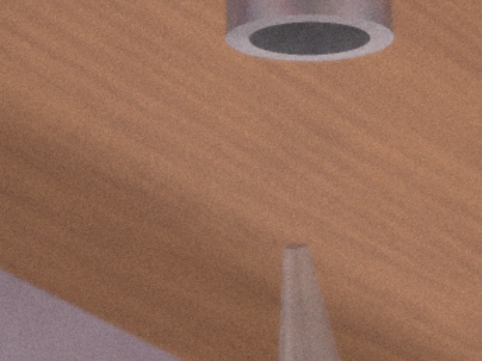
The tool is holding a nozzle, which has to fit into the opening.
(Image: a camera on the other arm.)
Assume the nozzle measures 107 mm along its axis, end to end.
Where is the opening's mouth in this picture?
(309, 39)
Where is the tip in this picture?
(296, 246)
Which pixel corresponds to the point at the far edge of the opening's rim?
(309, 55)
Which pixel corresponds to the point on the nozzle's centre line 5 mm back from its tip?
(302, 300)
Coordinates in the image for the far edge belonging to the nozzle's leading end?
(295, 243)
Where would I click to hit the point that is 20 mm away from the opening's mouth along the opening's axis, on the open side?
(314, 251)
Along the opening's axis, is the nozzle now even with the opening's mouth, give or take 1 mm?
no
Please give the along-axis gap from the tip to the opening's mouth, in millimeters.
19.3 mm
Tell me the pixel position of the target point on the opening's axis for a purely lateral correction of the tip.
(314, 243)
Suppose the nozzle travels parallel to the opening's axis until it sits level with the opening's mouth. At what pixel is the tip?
(292, 46)
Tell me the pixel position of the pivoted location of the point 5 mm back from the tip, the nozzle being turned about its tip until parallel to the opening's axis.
(297, 302)
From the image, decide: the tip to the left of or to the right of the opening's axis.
left
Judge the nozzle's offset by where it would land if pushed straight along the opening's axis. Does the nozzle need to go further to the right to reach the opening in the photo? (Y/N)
Y
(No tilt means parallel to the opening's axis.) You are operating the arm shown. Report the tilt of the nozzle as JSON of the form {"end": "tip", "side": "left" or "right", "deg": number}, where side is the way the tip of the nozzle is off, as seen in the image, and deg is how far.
{"end": "tip", "side": "left", "deg": 5.6}
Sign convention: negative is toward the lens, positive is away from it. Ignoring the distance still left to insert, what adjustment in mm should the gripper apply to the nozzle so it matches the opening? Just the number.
-2.7
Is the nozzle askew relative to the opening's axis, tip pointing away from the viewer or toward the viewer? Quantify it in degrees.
toward, 17.5°
